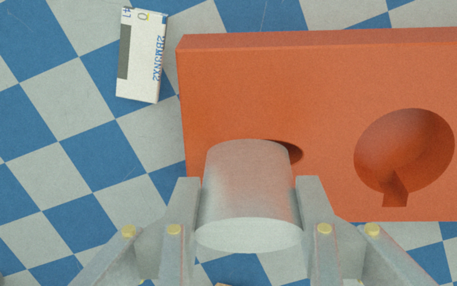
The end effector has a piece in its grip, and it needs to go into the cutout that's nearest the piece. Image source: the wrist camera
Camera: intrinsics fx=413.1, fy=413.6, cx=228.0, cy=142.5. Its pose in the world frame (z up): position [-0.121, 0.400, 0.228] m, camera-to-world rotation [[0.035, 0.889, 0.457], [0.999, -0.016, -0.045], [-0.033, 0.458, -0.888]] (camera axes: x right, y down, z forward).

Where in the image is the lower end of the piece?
[247, 153]

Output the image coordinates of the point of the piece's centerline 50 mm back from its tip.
[248, 218]

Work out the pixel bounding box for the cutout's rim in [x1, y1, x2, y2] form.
[221, 140, 302, 170]

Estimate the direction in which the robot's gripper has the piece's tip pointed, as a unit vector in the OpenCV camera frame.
[0.03, -0.46, 0.89]

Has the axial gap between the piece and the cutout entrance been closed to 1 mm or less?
Yes

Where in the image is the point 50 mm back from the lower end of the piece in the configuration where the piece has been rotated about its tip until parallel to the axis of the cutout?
[248, 218]

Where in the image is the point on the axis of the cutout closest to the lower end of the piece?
[261, 155]

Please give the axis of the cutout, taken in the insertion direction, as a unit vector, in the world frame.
[0.00, 0.00, -1.00]

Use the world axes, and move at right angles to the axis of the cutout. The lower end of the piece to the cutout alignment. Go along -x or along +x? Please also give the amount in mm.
+x, 1.4 mm

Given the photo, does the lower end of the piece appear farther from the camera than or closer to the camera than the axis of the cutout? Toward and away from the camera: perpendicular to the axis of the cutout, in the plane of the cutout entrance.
Closer

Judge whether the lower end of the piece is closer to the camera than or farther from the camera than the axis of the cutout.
Closer

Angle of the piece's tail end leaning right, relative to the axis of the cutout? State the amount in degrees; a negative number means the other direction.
0

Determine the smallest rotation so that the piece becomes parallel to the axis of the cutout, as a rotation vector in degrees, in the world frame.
[0, 0, 0]

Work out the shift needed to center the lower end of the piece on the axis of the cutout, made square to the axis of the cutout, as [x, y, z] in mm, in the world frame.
[1.4, 6.9, 0.0]
